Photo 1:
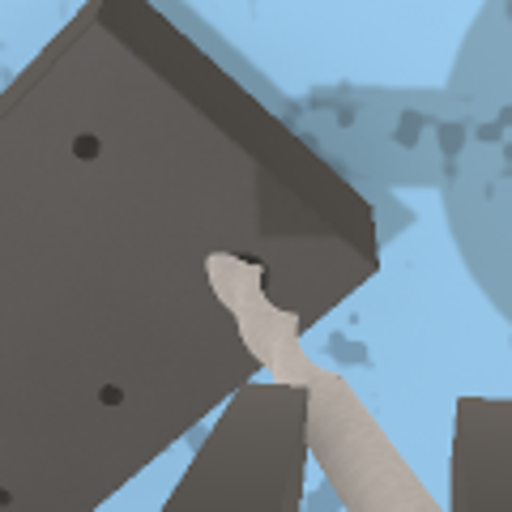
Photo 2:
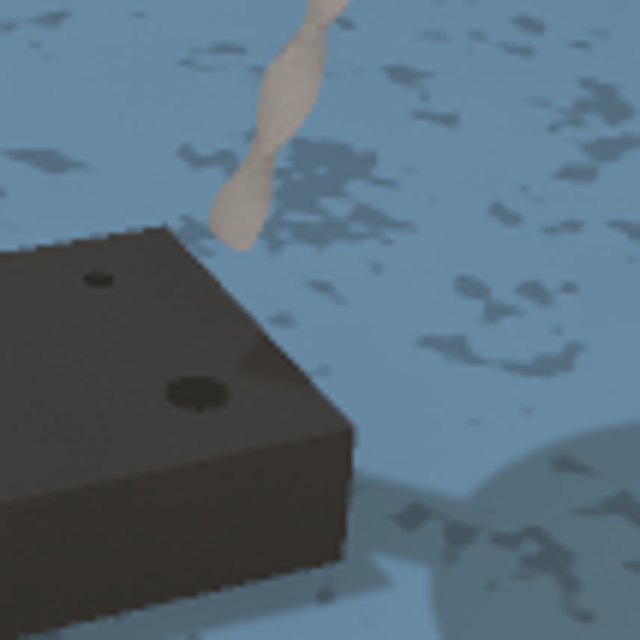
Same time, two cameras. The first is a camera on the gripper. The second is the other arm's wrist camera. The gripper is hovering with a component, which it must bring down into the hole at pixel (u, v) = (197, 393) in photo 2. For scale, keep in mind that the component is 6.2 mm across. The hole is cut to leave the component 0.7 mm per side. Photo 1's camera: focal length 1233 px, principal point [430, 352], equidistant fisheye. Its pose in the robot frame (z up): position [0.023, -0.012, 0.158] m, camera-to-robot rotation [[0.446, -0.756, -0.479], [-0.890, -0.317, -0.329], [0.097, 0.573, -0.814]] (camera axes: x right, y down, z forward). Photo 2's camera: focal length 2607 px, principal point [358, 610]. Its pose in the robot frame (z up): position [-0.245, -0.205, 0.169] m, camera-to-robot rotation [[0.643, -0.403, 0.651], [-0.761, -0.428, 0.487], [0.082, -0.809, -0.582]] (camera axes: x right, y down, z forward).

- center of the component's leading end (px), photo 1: [230, 267]
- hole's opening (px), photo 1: [242, 277]
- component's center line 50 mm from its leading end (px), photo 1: [363, 467]
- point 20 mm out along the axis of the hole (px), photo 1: [237, 365]
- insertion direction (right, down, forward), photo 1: [-0.10, -0.57, 0.81]
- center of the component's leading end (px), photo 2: [227, 238]
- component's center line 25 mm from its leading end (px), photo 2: [311, 35]
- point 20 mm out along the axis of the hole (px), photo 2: [206, 232]
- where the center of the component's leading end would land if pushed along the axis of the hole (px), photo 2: [221, 349]
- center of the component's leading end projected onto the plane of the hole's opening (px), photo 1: [234, 209]

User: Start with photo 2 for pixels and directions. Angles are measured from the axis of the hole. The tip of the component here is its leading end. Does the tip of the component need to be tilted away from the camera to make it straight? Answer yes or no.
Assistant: yes

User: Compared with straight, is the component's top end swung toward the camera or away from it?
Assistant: The top end is swung away from the camera.

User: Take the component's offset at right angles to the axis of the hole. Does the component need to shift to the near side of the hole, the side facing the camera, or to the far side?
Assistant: near

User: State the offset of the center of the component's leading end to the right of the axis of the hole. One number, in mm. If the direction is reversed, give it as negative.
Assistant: 2

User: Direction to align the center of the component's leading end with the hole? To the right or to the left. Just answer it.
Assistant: left

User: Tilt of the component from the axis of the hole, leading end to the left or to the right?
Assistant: left

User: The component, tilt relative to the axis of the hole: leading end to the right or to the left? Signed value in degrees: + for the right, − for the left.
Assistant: -18
